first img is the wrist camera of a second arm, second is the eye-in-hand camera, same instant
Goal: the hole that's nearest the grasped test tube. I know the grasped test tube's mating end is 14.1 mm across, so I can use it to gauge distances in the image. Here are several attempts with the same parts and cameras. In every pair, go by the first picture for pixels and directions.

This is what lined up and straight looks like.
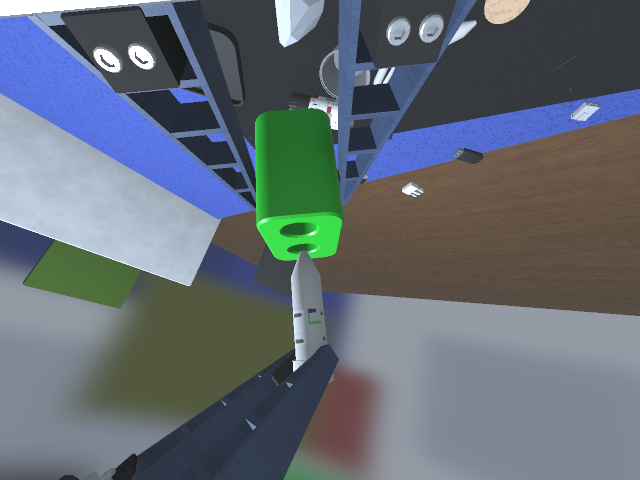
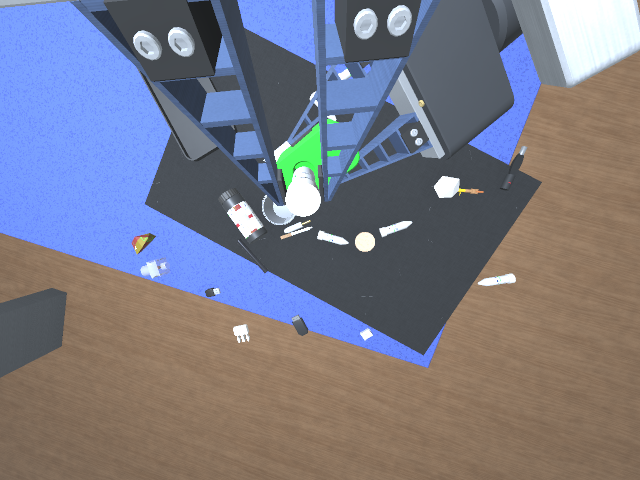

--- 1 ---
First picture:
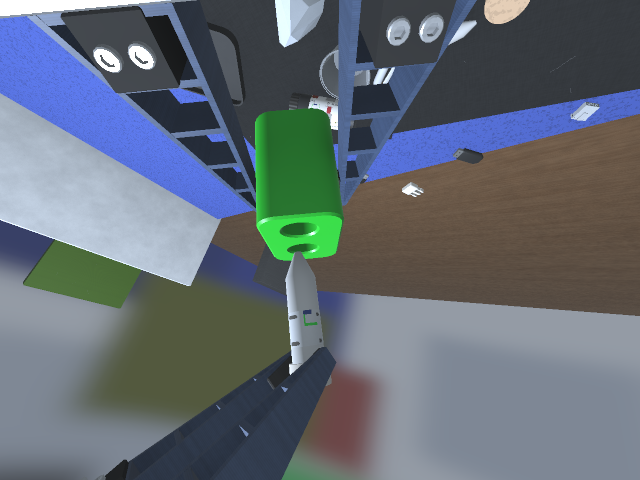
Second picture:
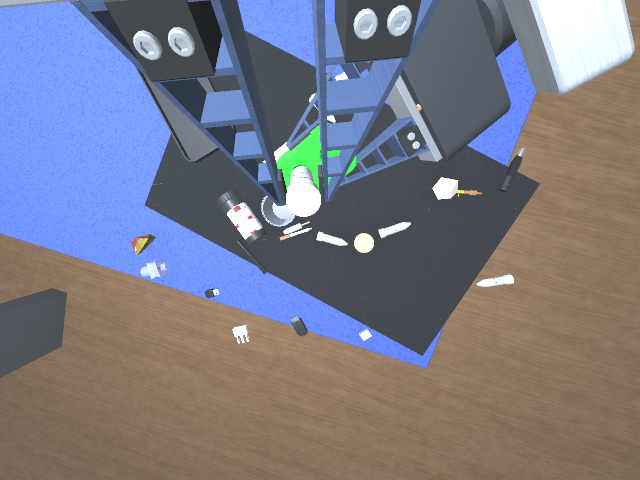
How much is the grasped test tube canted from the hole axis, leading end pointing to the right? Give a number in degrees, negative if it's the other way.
-2
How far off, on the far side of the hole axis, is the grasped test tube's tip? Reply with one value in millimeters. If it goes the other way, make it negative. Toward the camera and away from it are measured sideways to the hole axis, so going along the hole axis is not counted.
-1.4
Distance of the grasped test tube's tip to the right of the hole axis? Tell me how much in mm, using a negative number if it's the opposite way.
-2.9
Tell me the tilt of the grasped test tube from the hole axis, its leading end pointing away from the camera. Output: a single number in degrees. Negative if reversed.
1

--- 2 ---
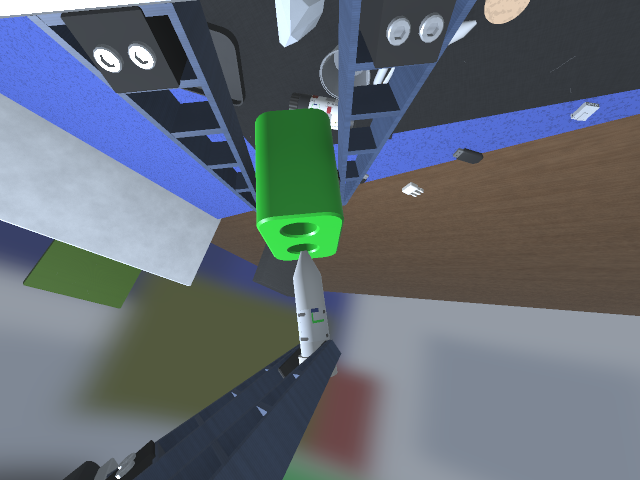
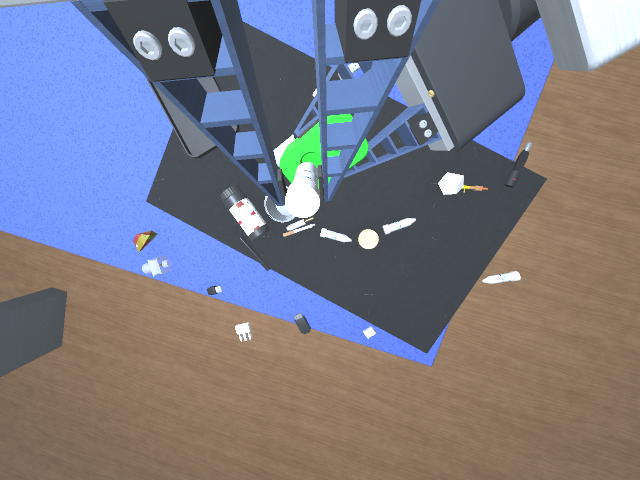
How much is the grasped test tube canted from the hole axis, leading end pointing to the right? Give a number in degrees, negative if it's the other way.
-2
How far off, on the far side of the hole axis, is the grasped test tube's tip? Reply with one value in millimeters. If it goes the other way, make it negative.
2.9
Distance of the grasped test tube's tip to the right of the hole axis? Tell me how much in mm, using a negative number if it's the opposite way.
0.2
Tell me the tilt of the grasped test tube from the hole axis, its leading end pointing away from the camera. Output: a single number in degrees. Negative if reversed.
-6

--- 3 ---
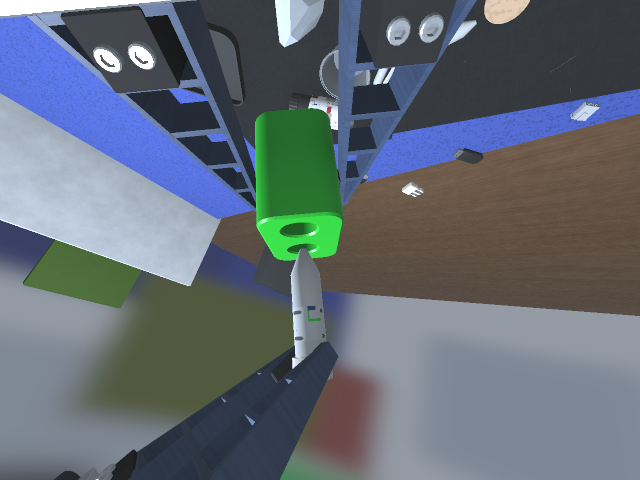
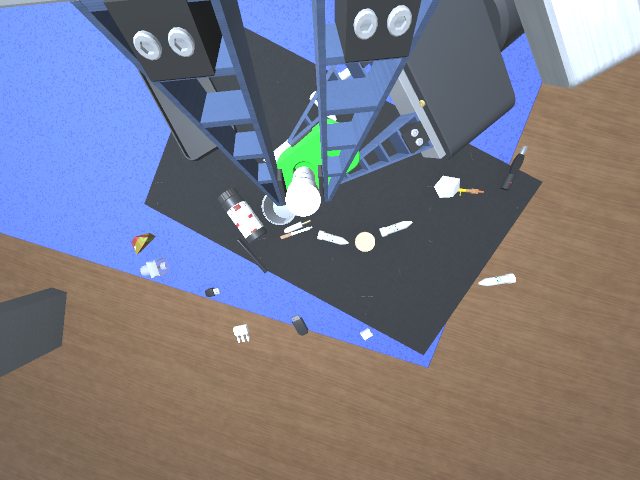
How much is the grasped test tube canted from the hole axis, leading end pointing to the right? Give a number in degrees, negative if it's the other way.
0
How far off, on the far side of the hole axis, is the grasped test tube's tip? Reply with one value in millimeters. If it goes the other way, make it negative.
-0.1
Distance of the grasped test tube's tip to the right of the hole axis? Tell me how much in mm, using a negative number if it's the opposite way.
0.0
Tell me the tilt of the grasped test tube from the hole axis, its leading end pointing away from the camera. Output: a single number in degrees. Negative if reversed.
0
